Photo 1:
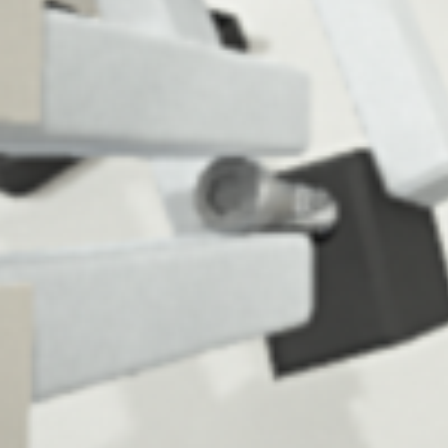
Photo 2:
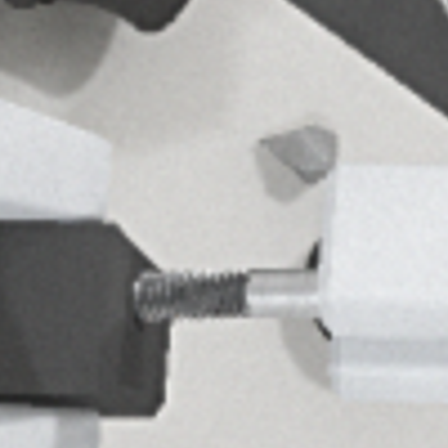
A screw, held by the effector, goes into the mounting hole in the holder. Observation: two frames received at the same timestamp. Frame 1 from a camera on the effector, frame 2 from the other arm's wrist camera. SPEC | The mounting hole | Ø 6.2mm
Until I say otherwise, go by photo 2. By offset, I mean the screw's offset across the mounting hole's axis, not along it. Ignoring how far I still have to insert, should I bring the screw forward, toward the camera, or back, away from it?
I should bring it back.

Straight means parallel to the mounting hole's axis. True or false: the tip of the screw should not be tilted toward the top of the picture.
False

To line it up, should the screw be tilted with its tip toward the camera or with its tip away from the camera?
Tilt it 6° with its tip toward the camera.

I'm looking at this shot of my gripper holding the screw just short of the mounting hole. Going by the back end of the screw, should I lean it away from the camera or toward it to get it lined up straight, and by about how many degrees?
Away from the camera, 6°
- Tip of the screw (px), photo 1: [316, 212]
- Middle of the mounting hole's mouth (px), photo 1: [315, 223]
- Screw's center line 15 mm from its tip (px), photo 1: [270, 202]
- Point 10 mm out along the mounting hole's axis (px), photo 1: [284, 226]
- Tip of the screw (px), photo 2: [142, 295]
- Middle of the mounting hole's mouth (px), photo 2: [140, 304]
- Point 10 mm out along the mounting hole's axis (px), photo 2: [224, 306]
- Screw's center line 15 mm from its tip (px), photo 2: [267, 293]
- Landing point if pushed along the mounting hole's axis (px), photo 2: [138, 295]
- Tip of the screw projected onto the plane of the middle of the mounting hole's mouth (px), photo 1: [318, 212]
